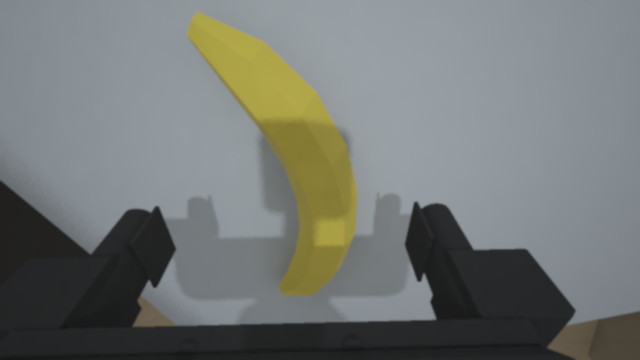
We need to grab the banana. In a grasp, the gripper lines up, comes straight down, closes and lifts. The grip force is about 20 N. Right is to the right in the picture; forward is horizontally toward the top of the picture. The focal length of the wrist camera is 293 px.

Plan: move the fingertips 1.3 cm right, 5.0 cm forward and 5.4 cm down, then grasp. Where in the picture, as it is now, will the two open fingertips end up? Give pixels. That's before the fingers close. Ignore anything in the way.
(217, 51) and (425, 49)

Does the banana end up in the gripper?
No

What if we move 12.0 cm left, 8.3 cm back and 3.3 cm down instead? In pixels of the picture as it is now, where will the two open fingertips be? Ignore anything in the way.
(31, 292) and (176, 289)

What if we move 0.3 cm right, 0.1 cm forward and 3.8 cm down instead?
(207, 170) and (394, 167)

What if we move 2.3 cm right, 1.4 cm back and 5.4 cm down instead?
(258, 177) and (418, 174)
